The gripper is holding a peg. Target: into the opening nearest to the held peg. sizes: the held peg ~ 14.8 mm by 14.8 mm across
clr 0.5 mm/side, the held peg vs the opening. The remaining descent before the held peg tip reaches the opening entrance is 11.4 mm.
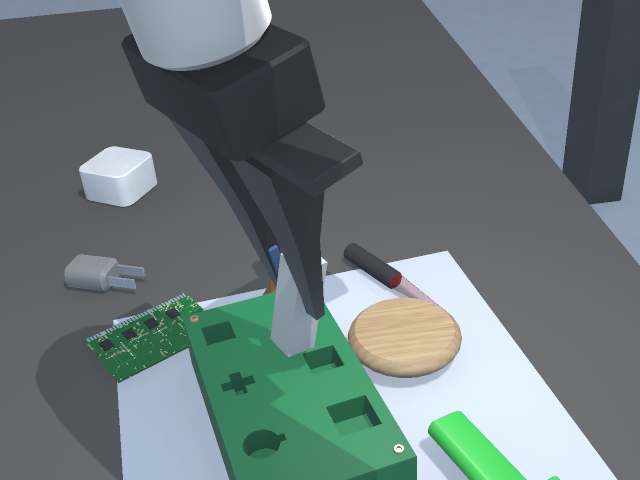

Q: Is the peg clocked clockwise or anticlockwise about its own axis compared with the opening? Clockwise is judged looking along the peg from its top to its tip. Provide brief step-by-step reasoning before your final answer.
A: Across its tip, its midline runs from (279, 348) to (304, 339)
Matched to the opening, that would run from (277, 345) to (306, 341)
So it's rolled about 17° anticlockwise
So: anticlockwise
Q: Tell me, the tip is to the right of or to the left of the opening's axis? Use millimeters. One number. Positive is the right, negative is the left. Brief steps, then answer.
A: Tip at (292, 343), opening at (322, 358)
Gap along the axis ≈ 11.4 mm
Pushed straight in, it lands at (294, 362)
Its miss has a component of 28.9 px to the left
Scale that way ≈ 2.1 px/mm
Offset = 28.9 / 2.1 = 13.8 mm
So: -13.8
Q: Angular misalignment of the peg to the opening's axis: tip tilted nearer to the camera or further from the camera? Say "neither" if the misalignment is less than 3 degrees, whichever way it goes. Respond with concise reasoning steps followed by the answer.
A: If it were straight, the peg would be seen about 50° from end-on
It's seen about 51° from end-on
Its top leans 51 - 50 = 1° further from the camera, so its tip points nearer to the camera
So: neither
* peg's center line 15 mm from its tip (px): (295, 318)
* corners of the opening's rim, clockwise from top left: (302, 353), (332, 344), (344, 364), (312, 374)
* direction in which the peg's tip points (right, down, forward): [-0.13, 0.84, 0.52]
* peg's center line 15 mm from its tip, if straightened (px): (289, 318)
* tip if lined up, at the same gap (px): (321, 340)
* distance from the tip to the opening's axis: 13.7 mm
